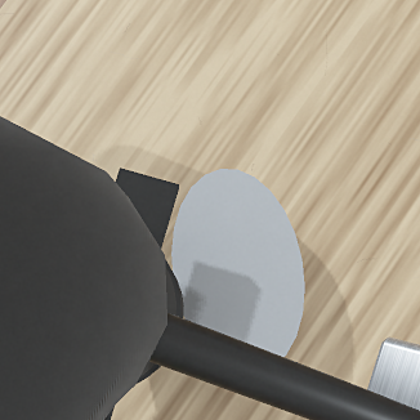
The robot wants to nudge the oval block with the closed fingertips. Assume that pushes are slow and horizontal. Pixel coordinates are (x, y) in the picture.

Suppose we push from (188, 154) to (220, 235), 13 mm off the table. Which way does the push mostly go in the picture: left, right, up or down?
down

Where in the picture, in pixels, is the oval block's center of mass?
(236, 273)

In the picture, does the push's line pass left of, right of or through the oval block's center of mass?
Through it

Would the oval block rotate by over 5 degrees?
No
